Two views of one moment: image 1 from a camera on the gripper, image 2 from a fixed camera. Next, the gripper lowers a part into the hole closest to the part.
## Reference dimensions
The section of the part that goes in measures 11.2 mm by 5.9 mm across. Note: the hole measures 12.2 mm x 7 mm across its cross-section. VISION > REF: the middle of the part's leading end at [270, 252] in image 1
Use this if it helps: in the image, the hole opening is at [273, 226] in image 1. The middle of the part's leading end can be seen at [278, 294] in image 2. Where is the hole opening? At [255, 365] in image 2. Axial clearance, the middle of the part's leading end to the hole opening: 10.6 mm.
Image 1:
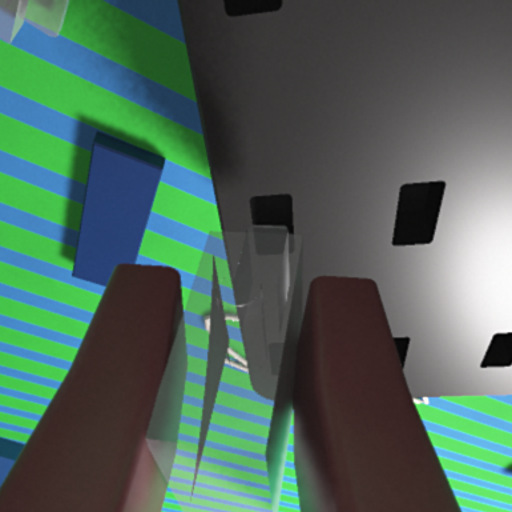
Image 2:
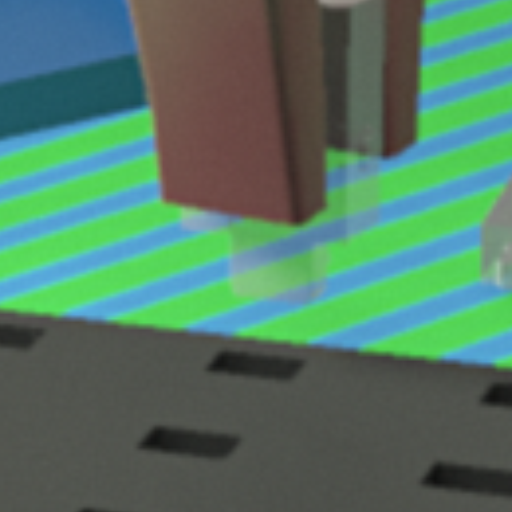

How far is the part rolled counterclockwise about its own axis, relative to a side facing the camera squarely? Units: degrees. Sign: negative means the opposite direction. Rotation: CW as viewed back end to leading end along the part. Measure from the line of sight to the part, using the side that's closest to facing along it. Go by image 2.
-22
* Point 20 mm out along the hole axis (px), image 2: [251, 224]
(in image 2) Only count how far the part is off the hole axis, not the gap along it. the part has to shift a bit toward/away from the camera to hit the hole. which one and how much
away, 1.3 mm
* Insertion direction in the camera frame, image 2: [0.09, 0.87, 0.48]
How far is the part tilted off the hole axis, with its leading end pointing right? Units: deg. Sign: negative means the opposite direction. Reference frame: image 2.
-2
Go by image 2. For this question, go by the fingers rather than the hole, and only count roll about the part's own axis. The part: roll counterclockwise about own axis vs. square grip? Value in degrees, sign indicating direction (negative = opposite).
8
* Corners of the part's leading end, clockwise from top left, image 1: [251, 224], [286, 226], [288, 276], [256, 274]
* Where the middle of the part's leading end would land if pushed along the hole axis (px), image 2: [281, 368]
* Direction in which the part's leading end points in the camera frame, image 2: [0.04, 0.93, 0.37]
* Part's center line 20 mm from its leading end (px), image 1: [248, 354]
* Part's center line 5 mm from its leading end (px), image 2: [279, 257]
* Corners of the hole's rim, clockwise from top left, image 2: [221, 349], [309, 359], [290, 381], [202, 371]
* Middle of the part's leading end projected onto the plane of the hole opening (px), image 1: [271, 208]
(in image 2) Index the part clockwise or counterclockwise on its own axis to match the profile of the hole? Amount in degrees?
Counterclockwise, 2°
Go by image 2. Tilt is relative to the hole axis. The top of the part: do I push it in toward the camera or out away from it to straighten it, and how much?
In toward the camera, 7 degrees
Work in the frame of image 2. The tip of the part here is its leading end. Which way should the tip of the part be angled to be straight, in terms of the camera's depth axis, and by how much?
Away from the camera, 7°
